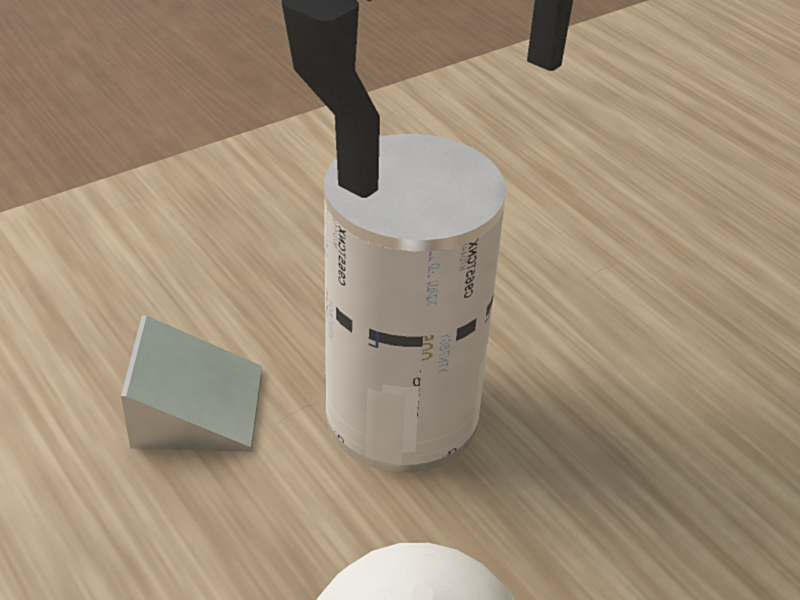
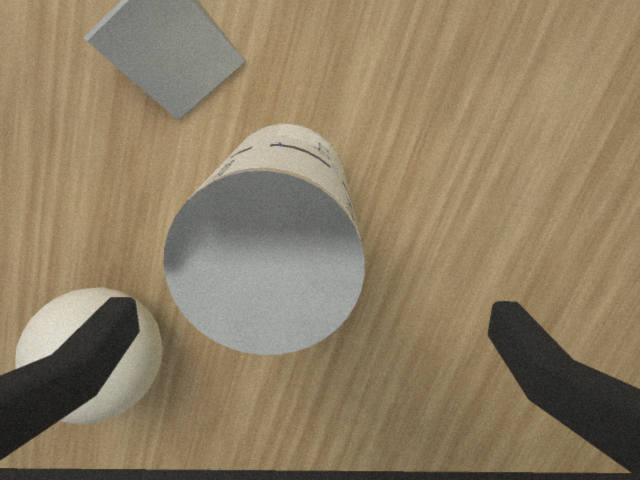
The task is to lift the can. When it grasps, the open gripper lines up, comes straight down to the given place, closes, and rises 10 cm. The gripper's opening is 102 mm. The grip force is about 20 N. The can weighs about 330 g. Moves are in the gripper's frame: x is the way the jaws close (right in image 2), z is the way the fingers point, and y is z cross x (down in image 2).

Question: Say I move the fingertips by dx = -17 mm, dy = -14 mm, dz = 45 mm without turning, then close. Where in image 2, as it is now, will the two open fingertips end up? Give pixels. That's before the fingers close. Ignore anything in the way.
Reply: (130, 221) and (407, 224)

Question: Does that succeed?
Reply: Yes.

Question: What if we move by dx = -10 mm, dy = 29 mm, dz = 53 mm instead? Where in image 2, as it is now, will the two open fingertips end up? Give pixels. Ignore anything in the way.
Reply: (167, 312) and (413, 315)

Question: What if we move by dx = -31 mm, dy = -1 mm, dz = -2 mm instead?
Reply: (25, 316) and (383, 320)
